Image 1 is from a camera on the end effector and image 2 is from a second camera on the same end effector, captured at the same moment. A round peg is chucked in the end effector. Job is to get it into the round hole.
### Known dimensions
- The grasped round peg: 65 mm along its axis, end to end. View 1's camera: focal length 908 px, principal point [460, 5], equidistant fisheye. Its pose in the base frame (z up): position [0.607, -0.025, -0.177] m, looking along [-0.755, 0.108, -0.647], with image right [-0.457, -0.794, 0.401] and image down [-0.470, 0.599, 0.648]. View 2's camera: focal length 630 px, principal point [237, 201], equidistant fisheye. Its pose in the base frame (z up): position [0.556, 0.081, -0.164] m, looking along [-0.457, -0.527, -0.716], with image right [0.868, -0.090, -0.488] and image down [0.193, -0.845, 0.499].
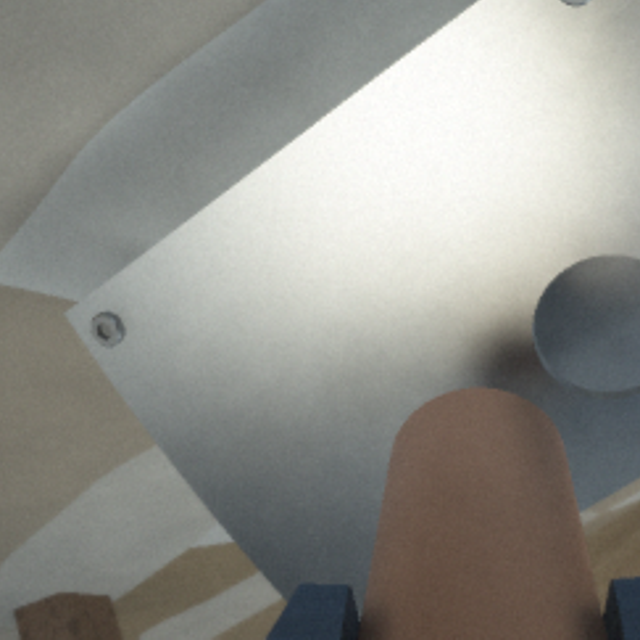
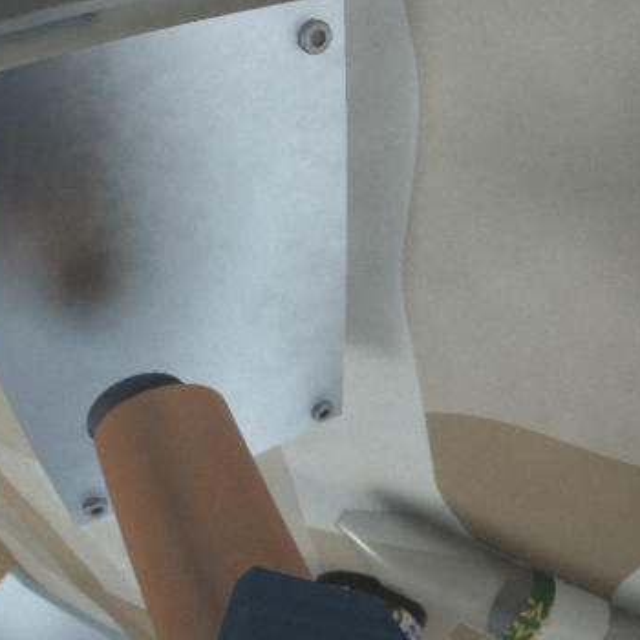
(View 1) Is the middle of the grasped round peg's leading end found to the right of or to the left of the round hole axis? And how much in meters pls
left, 0.0128 m

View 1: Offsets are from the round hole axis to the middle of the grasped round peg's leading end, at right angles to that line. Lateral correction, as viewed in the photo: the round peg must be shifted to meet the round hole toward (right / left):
Right

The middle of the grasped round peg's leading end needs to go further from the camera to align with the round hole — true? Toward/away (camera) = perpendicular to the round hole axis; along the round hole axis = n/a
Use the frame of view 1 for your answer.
no
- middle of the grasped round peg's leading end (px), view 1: [478, 465]
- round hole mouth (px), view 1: [610, 329]
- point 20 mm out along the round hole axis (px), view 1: [612, 392]
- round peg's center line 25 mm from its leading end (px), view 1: [481, 598]
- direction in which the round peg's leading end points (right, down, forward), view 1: [0.01, 0.02, 1.00]
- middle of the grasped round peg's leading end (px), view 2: [161, 428]
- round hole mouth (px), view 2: [139, 413]
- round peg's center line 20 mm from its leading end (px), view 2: [213, 557]
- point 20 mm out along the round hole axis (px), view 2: [182, 500]
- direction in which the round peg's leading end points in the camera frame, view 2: [-0.37, -0.56, 0.74]
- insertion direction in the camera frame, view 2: [-0.43, -0.44, 0.78]
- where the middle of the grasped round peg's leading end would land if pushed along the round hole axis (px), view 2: [120, 344]
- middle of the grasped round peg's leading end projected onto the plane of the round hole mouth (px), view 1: [497, 398]

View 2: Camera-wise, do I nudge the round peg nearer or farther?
farther
